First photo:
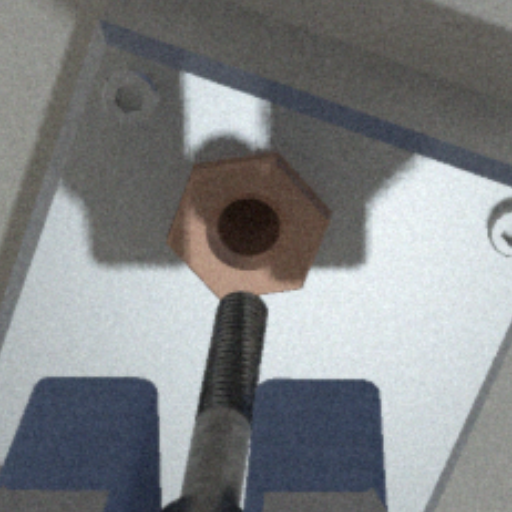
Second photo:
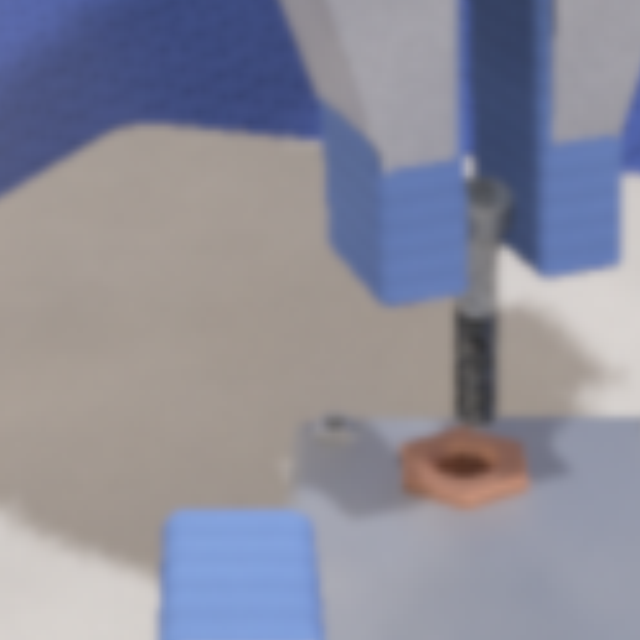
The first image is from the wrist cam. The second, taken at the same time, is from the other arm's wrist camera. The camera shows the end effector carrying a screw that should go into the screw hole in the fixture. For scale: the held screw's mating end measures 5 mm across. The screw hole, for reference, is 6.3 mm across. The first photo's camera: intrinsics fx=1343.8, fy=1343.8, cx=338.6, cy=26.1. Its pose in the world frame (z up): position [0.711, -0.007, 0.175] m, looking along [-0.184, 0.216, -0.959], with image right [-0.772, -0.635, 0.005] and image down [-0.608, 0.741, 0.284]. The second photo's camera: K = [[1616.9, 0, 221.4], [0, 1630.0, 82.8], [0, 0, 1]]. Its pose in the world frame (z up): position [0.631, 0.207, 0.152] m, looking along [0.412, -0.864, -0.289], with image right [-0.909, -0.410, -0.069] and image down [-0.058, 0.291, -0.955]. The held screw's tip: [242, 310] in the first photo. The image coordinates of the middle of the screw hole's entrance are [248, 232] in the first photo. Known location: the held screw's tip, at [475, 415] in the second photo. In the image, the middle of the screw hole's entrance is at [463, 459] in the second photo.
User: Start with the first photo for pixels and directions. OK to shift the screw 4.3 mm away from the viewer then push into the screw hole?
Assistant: No. That move goes the wrong way. Swing the screw's back end 11 degrees toward the viewer, pivoting on its tip. Move the screw 4.3 mm toward the viewer. Then slide it straight in.
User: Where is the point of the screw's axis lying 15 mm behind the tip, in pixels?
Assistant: [223, 424]
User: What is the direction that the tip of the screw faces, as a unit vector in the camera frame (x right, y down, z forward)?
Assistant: [0.05, -0.46, 0.89]
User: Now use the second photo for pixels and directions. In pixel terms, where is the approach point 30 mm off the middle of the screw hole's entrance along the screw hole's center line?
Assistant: [456, 221]
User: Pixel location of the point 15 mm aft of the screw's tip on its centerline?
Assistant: [476, 307]
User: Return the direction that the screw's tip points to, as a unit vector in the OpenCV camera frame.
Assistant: [0.07, 0.88, 0.47]
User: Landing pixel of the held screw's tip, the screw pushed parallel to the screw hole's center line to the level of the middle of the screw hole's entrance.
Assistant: [477, 477]
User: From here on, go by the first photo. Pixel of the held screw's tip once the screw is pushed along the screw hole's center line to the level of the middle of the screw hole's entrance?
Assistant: [247, 271]
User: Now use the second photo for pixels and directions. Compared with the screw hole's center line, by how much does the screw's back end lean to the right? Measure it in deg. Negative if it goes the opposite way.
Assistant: 1
